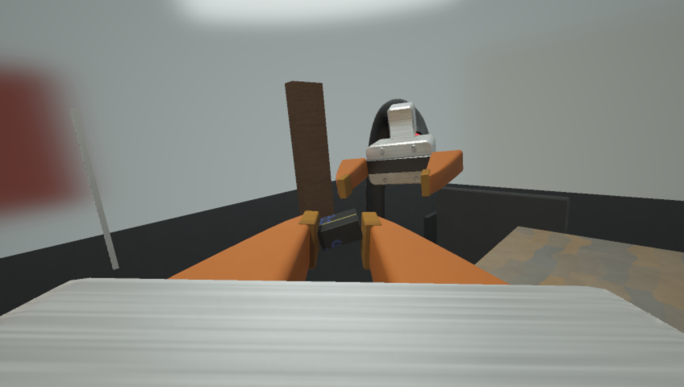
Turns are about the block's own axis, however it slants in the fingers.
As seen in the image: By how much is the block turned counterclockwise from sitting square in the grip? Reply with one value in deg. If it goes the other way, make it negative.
19
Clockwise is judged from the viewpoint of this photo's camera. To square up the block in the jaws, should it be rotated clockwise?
yes
